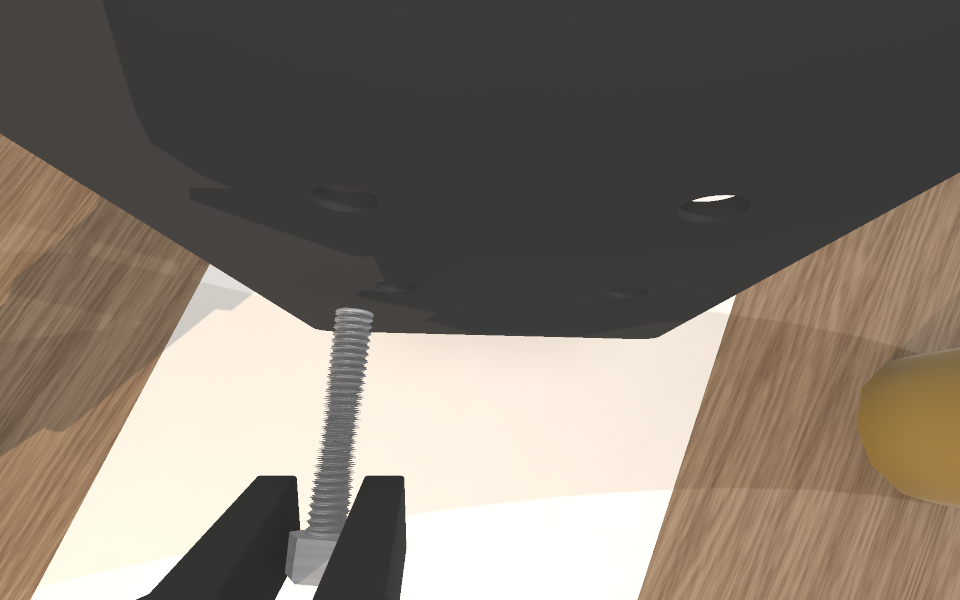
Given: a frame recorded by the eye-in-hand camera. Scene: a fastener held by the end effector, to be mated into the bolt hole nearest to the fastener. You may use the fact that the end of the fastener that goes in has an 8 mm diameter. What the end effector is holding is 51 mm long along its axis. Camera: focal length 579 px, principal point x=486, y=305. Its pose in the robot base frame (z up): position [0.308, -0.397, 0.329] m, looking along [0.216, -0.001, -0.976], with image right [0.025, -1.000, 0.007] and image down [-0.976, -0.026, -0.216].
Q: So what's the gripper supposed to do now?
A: Swing the fastener's back end 3° right, pivoting on its tip. Shift the fastener 8.0 mm right and 6.3 mm toward the camera. Then guide it straight in.
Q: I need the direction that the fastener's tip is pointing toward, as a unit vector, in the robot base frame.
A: [1.00, -0.05, -0.02]
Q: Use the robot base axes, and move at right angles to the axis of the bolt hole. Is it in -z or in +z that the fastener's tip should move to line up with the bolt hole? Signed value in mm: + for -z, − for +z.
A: -4.6
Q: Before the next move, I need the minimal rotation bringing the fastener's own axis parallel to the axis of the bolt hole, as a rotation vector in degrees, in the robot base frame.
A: [0, -1, 3]
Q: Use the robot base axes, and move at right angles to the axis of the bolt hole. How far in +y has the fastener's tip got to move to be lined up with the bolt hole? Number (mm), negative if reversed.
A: -9.1
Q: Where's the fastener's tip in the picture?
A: x=354, y=311
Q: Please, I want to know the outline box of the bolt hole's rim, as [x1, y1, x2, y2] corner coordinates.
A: [374, 281, 418, 292]
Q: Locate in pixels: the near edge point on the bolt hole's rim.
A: x=397, y=281
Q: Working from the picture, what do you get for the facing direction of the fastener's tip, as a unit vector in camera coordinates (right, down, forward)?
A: [0.07, -0.97, 0.23]
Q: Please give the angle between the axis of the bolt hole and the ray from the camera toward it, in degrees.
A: 76°
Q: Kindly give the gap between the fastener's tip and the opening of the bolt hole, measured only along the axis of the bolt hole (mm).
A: 4.4 mm
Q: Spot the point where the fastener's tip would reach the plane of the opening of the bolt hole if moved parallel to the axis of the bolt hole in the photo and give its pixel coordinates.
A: x=356, y=291
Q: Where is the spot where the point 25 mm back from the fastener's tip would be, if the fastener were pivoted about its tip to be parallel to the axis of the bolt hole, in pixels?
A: x=345, y=434
